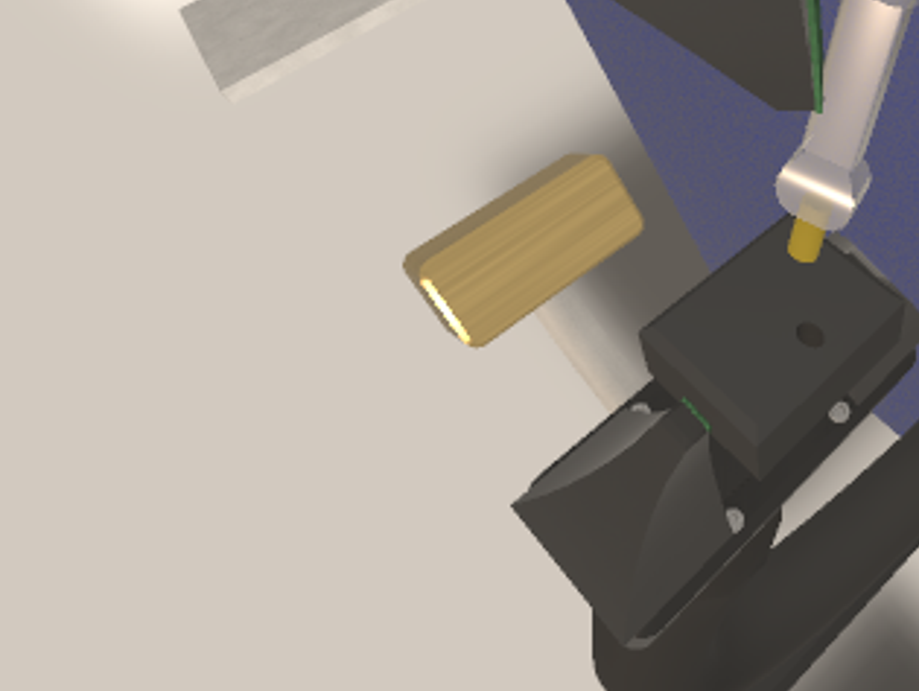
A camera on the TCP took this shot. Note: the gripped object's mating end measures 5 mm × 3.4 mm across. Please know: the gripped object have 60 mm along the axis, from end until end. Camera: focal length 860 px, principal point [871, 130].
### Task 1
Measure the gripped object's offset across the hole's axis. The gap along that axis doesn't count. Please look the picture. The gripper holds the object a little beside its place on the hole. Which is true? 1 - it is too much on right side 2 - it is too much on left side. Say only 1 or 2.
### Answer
2

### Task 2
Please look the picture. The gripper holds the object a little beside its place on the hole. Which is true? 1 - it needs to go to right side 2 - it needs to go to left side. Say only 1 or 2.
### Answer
1

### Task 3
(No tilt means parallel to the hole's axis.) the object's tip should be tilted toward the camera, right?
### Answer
no

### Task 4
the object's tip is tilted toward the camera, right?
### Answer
yes

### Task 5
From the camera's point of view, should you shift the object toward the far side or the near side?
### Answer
The near side

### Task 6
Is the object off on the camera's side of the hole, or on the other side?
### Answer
the other side

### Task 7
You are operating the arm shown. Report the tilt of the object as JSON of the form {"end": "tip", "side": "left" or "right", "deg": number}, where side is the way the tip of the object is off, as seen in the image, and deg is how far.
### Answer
{"end": "tip", "side": "left", "deg": 11.1}

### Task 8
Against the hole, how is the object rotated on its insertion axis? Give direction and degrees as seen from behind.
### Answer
Anticlockwise 19.8°

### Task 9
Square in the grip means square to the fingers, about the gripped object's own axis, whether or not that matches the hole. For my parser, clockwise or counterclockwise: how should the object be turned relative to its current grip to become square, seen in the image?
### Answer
counterclockwise

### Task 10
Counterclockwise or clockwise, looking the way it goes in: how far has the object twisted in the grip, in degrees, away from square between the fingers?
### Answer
clockwise, 20.3 degrees

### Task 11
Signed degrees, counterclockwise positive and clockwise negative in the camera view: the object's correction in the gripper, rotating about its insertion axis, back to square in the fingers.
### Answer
20.3°
